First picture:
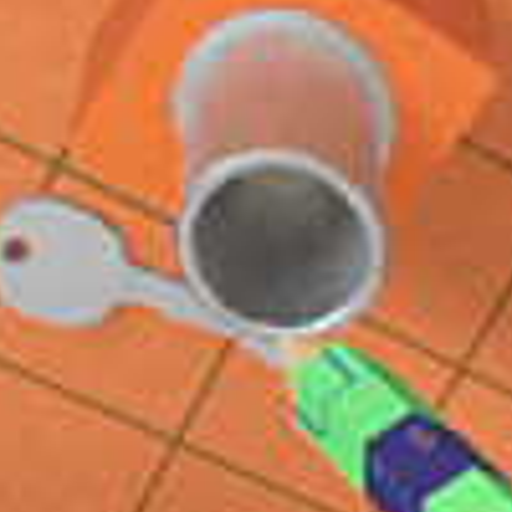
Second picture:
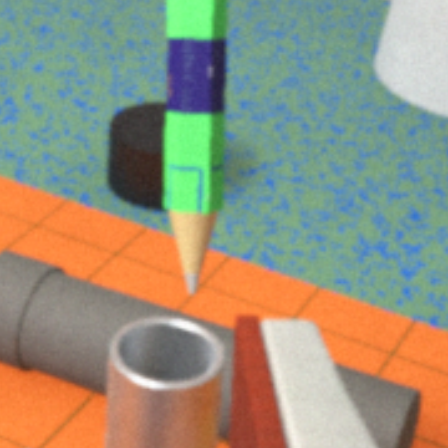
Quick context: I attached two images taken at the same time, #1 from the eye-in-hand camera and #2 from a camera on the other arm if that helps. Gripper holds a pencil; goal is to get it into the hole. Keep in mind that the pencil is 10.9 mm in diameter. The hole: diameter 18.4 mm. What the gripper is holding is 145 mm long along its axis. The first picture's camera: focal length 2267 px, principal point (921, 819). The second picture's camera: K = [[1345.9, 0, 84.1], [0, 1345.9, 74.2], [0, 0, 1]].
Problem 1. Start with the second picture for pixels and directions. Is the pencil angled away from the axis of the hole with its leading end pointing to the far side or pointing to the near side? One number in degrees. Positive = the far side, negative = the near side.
-21

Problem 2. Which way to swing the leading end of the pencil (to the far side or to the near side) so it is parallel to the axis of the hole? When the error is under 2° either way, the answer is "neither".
far side

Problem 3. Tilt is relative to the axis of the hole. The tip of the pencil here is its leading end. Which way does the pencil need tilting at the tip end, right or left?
Left

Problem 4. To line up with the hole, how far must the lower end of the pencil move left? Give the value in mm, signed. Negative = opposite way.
3.8

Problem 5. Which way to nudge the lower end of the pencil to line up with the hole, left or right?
left

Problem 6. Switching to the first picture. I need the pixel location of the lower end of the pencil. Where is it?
(280, 335)

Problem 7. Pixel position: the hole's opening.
(280, 250)

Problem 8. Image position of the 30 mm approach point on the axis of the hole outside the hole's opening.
(277, 369)

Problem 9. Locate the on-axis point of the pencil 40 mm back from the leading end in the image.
(437, 489)

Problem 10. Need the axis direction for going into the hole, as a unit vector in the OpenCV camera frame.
[-0.21, -0.59, 0.78]

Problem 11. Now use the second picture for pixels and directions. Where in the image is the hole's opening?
(167, 350)

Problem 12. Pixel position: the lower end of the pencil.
(192, 292)

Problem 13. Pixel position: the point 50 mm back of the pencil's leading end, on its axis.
(197, 24)

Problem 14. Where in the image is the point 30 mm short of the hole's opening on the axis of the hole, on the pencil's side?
(177, 214)

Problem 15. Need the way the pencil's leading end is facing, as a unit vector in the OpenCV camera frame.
[-0.01, 1.00, 0.06]

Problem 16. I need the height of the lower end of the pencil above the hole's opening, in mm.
13.4 mm

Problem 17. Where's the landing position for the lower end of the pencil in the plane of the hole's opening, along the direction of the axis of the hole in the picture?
(187, 351)

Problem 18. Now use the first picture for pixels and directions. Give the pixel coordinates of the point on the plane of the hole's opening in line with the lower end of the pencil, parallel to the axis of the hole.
(281, 284)

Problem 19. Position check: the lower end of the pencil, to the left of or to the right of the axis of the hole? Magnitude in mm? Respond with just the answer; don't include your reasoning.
right, 0.2 mm

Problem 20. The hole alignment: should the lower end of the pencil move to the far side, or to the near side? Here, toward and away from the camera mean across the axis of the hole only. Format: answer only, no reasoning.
near side

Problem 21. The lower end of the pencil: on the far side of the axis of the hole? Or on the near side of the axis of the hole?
far side
